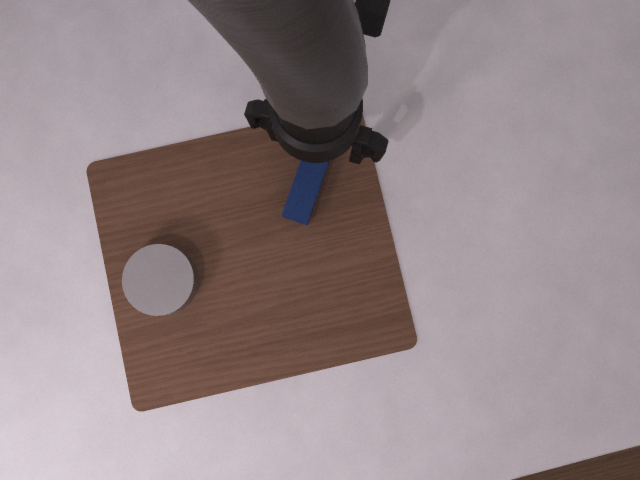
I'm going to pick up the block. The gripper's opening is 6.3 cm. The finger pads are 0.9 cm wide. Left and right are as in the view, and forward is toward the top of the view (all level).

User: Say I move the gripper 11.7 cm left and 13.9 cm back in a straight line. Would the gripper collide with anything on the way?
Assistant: Yes
